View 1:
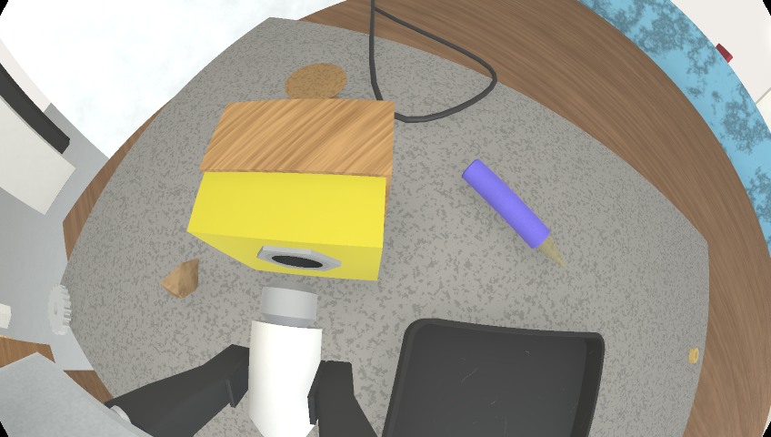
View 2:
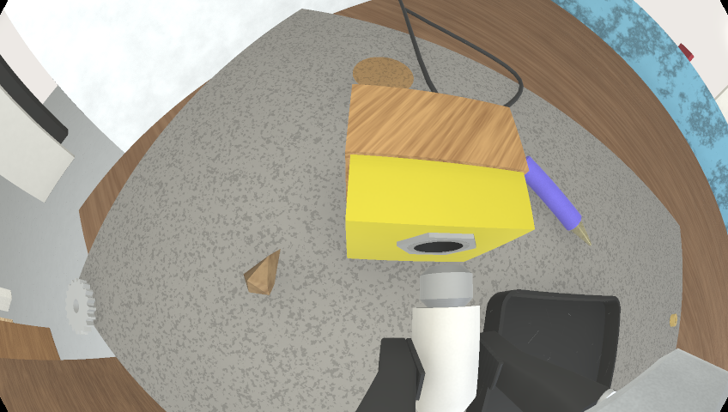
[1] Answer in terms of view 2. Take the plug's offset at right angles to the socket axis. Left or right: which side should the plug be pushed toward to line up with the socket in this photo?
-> left
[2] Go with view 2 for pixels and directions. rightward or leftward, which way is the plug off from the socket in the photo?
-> rightward
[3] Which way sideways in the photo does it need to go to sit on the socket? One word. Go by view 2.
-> left
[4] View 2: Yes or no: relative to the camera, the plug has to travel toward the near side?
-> No
